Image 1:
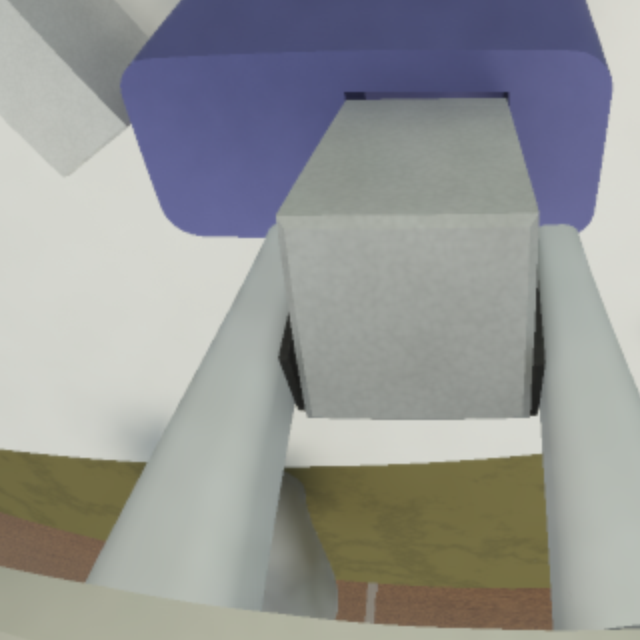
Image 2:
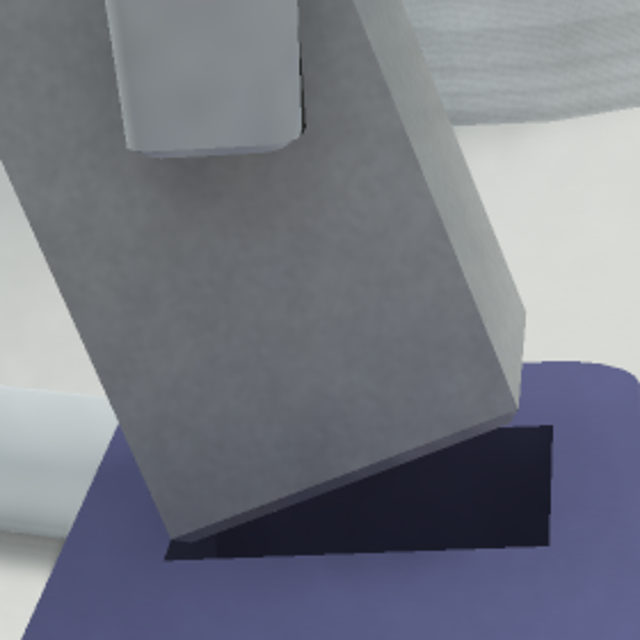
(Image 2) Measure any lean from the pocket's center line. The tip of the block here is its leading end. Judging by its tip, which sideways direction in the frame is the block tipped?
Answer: Right
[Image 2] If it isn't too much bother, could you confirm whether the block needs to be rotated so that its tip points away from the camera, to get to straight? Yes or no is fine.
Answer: Yes
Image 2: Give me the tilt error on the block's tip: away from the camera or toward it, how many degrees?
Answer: Toward the camera, 3.2°
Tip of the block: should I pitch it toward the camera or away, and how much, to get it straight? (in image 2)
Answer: Away, 3.2°
